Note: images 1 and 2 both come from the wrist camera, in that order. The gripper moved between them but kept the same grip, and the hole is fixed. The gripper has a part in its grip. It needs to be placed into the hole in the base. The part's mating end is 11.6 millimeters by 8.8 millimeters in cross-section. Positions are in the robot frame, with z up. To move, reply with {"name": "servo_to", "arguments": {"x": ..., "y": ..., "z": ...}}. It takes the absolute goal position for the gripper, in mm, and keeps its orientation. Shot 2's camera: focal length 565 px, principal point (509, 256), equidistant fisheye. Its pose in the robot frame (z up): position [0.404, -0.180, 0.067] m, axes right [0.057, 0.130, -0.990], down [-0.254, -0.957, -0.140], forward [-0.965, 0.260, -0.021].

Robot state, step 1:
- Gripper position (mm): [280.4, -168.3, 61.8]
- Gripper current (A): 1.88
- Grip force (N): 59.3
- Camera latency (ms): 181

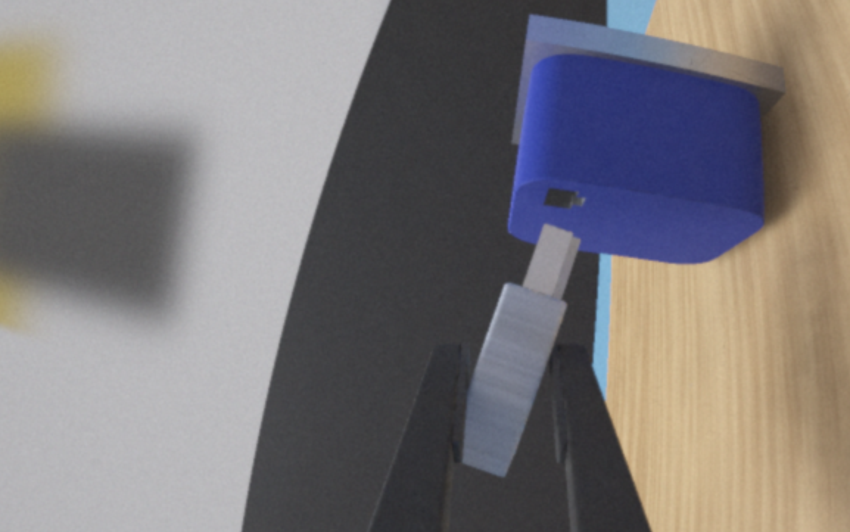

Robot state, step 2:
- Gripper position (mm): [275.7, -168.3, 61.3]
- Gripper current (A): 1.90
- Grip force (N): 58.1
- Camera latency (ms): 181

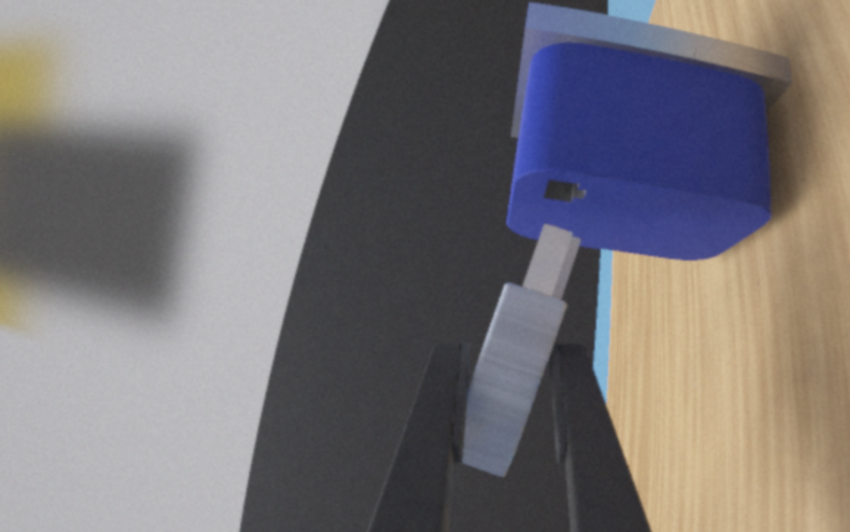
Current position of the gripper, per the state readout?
[275.7, -168.3, 61.3]
